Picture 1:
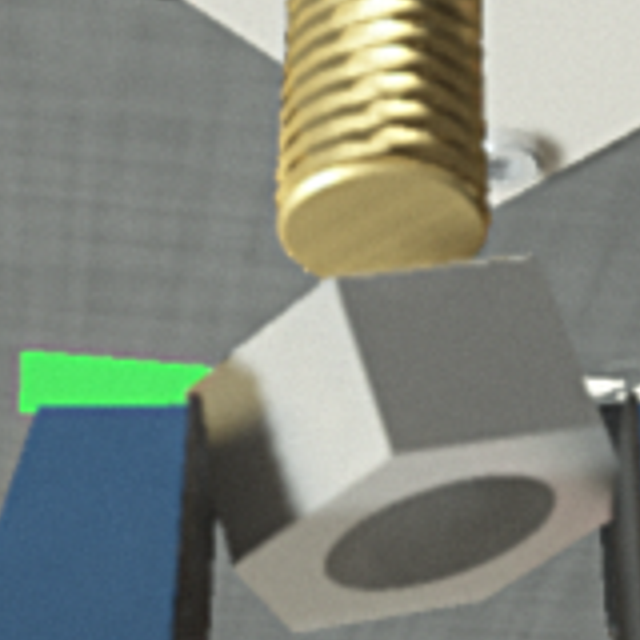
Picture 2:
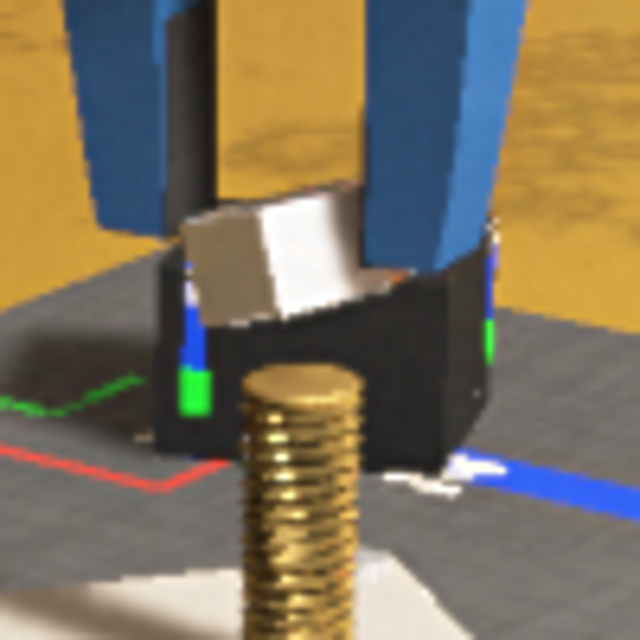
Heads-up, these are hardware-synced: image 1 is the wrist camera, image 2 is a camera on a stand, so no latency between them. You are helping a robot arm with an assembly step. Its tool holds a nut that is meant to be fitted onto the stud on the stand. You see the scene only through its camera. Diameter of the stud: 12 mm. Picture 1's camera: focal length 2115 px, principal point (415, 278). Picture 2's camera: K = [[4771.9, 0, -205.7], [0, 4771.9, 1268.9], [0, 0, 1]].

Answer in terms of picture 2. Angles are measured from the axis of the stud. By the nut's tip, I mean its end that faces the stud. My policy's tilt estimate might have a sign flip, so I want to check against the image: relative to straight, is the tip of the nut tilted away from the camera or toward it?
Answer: The tip is tilted toward the camera.
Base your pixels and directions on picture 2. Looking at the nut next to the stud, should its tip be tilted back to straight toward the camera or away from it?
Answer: Its tip should be tilted back away from the camera.
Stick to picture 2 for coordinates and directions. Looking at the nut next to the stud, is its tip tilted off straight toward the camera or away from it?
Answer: Its tip is tilted off toward the camera.
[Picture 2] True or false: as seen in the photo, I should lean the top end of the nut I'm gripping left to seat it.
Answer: False
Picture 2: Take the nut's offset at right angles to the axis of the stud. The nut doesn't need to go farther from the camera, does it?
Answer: No, it doesn't.
